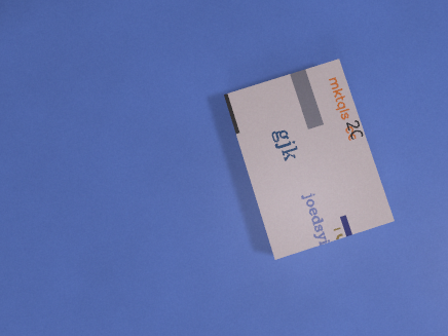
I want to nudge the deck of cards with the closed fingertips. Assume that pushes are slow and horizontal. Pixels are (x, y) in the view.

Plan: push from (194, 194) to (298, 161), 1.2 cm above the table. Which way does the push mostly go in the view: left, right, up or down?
right

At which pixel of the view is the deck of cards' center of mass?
(307, 159)

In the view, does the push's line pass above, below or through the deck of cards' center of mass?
Through it

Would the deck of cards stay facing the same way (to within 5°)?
Yes.
